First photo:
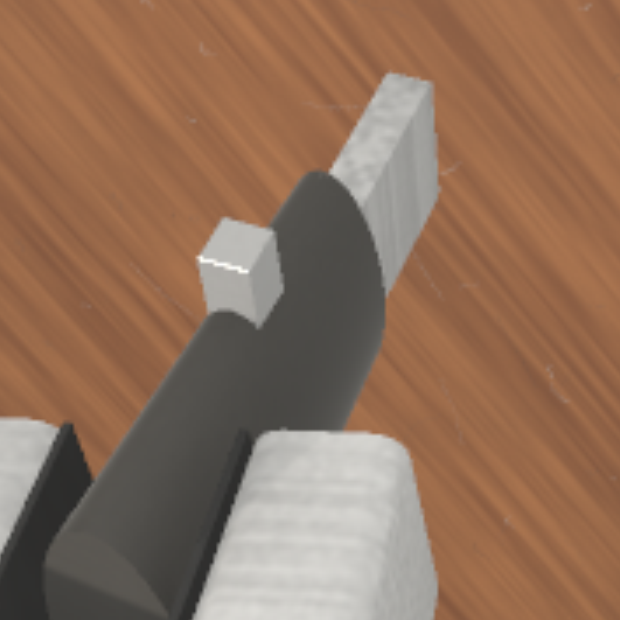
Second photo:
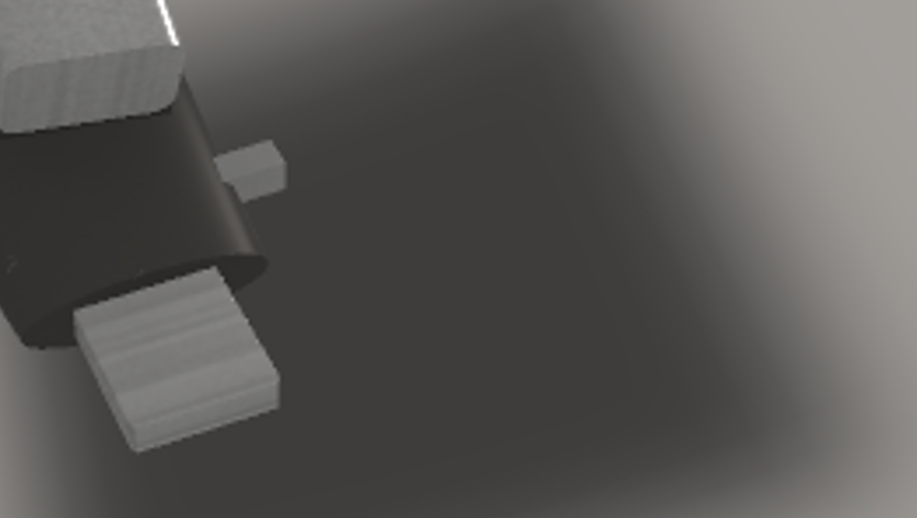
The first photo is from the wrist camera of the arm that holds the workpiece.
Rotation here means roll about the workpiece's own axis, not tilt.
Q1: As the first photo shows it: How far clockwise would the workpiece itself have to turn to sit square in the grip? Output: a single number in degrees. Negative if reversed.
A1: -6
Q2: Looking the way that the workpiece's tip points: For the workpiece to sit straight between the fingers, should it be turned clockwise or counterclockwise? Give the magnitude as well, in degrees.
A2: counterclockwise, 6°
